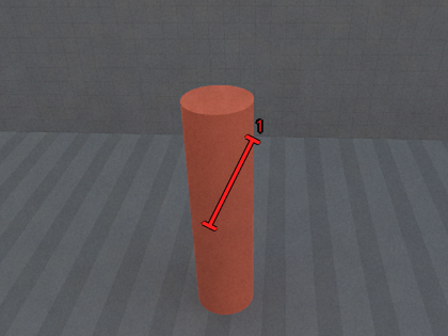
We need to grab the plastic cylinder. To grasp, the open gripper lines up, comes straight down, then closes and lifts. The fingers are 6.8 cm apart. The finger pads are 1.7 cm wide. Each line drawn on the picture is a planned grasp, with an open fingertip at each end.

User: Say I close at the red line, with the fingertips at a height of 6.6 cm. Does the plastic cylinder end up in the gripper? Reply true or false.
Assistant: true
